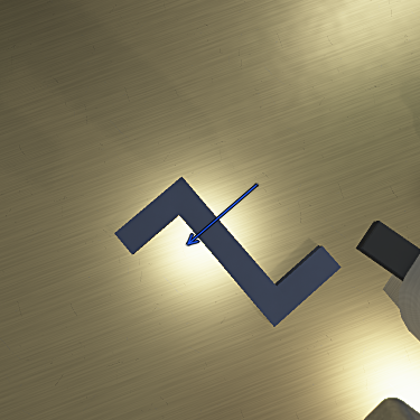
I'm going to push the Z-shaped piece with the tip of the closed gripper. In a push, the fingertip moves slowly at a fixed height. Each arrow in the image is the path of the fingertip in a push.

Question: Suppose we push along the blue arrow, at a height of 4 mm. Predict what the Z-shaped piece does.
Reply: It slides, and turns counterclockwise by about 25° (seen from above).
